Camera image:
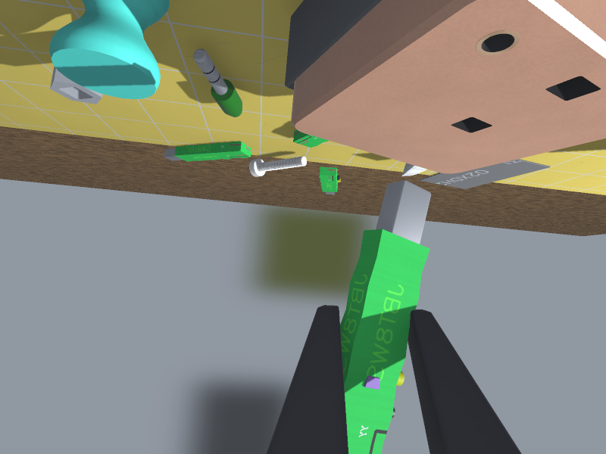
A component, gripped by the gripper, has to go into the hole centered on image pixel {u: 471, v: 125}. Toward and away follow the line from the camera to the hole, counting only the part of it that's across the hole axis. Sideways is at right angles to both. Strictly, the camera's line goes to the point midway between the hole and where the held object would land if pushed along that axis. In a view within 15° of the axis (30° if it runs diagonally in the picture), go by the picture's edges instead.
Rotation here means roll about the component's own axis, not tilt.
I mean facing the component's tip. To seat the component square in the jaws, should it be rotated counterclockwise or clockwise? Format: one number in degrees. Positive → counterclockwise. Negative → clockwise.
-23.9

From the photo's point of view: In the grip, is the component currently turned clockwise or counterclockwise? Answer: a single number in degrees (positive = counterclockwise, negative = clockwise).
-23.9

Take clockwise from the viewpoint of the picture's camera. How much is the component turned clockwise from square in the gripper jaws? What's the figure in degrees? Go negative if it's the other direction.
23.9
